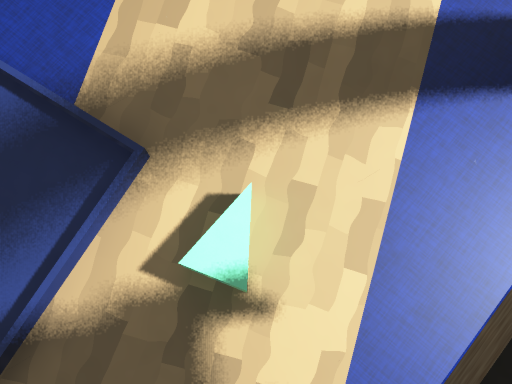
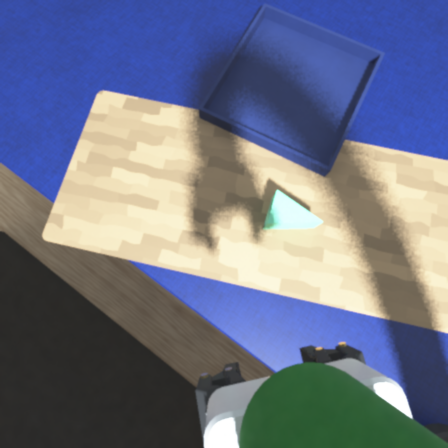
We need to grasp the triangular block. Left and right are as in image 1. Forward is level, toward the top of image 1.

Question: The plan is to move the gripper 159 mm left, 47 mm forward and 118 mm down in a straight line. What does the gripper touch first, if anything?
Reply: The triangular block
